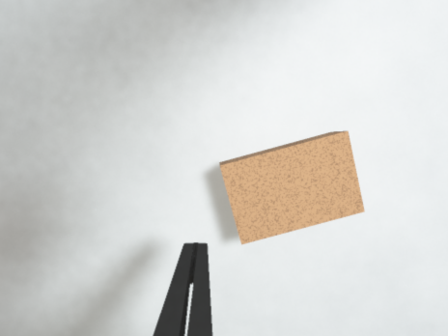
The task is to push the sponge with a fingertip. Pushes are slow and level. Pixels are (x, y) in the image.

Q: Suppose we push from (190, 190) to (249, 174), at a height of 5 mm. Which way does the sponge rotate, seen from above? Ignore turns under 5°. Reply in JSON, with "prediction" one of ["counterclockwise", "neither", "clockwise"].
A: {"prediction": "clockwise"}
